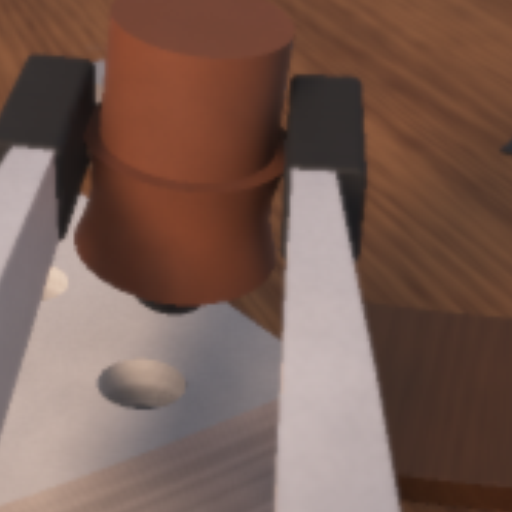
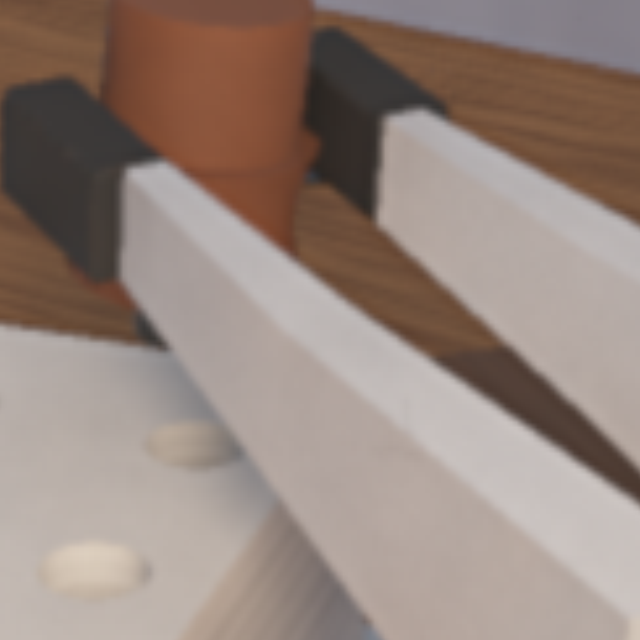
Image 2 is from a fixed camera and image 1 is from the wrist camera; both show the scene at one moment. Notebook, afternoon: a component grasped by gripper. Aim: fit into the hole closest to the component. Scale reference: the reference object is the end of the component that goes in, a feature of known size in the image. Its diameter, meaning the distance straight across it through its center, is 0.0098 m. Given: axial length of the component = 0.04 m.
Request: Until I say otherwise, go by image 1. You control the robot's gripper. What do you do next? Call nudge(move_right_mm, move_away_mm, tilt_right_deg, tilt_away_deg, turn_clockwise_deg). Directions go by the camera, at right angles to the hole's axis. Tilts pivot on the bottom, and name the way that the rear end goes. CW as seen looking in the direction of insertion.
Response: nudge(-3.6, -8.3, -4, 5, 0)

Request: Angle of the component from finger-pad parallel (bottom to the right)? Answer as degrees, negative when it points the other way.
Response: -5.0
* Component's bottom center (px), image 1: (169, 293)
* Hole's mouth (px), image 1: (141, 383)
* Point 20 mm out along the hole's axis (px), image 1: (141, 249)
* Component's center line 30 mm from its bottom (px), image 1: (193, 90)
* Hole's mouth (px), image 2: (196, 444)
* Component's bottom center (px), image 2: (177, 333)
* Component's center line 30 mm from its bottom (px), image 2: (203, 76)
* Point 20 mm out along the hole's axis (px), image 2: (193, 270)
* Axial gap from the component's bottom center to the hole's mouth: 8.8 mm
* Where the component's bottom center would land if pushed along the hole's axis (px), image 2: (178, 408)
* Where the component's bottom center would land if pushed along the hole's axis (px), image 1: (169, 348)

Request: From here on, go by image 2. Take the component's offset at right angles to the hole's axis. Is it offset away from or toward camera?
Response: Away

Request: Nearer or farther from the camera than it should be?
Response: farther
